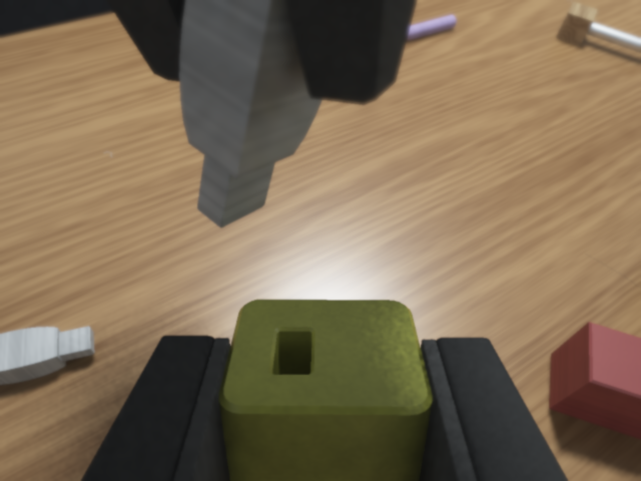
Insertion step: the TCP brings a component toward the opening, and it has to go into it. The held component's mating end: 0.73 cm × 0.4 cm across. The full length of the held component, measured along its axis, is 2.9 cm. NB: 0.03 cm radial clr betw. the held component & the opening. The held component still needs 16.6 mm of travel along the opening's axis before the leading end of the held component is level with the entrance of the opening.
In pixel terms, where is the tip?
(231, 208)
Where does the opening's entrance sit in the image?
(293, 349)
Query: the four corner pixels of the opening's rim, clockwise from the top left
(277, 328), (312, 328), (310, 372), (271, 372)
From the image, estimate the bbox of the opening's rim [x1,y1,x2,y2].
[271, 328, 312, 372]
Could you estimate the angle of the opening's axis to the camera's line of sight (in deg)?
48
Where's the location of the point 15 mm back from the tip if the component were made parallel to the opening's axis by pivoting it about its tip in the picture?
(218, 74)
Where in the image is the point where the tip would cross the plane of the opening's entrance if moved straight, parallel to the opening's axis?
(242, 320)
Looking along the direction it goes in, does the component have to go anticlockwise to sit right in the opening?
Yes
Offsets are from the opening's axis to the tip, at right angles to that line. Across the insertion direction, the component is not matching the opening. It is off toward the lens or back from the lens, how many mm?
Back from the lens, 6.5 mm.
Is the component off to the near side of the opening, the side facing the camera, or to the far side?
far
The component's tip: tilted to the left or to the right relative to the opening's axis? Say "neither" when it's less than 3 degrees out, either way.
Left
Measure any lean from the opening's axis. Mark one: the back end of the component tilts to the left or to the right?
right
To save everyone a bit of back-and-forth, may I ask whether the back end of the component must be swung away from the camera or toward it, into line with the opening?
Away
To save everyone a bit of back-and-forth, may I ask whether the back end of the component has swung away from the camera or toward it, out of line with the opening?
Toward
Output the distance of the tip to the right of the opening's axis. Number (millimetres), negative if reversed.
-6.2
